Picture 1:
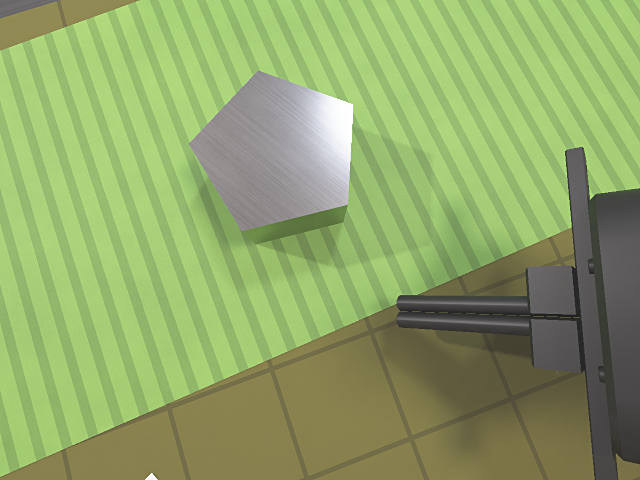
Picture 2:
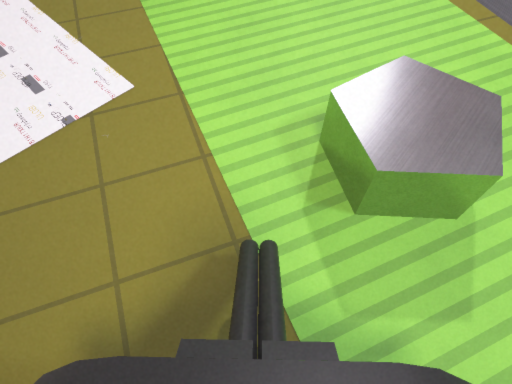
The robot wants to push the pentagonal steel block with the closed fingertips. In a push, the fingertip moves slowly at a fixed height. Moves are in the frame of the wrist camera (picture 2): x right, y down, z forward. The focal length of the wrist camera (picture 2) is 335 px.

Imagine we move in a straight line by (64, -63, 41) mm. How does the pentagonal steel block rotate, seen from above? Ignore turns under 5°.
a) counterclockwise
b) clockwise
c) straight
b

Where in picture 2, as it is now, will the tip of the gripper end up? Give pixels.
(377, 120)

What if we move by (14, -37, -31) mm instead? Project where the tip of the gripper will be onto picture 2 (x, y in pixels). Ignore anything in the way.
(302, 155)

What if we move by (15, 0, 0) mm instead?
(296, 252)

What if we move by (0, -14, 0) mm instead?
(258, 219)

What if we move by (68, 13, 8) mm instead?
(414, 278)

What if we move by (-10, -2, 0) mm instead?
(234, 248)
